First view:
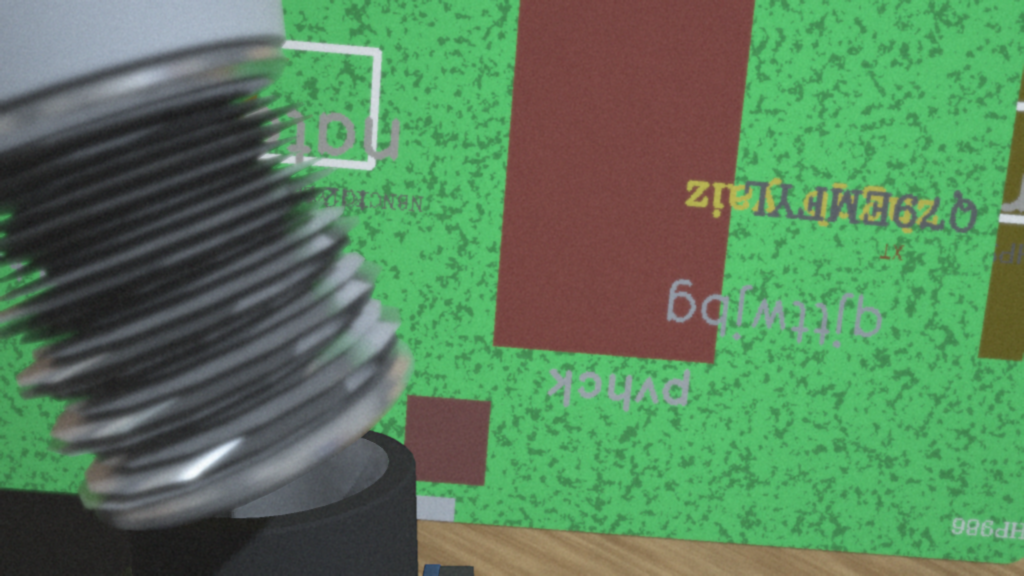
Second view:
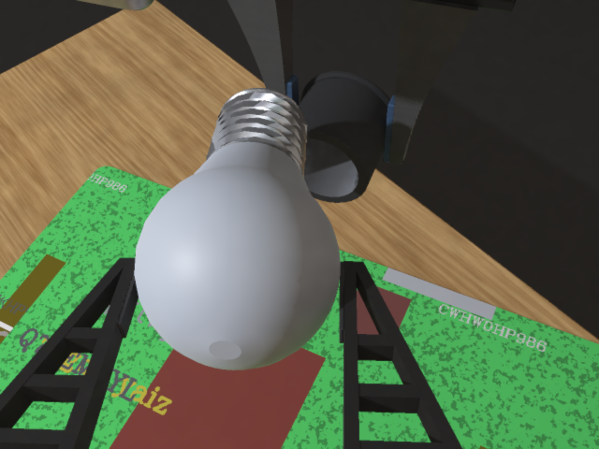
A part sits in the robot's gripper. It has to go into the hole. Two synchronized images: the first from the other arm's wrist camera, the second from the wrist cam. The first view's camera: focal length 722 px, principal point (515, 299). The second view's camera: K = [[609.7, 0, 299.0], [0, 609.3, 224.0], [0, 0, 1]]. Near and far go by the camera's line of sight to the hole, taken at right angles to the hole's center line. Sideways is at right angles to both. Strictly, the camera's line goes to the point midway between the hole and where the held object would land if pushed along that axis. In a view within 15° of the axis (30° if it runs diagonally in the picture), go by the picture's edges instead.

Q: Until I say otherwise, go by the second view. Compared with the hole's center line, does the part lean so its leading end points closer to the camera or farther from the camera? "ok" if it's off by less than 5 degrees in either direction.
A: farther
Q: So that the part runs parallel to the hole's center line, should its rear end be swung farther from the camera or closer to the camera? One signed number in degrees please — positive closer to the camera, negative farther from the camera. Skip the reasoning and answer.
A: -16
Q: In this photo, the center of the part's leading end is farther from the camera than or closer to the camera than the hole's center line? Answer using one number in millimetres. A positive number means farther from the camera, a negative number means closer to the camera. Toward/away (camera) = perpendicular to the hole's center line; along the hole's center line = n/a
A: -24.3
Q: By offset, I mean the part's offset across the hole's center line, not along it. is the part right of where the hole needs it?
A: no
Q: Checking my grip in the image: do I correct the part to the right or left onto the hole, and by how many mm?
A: Right, 22.0 mm
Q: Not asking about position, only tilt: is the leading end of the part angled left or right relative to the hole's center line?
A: left
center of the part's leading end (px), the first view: (267, 428)
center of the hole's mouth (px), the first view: (278, 468)
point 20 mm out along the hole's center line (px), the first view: (270, 309)
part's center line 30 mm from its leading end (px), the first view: (70, 43)
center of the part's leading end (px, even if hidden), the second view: (262, 124)
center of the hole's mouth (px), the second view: (320, 169)
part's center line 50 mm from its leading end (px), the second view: (241, 252)
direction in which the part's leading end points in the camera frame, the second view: [0.05, -0.69, 0.72]
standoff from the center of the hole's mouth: 16.2 mm
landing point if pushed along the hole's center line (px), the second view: (284, 89)
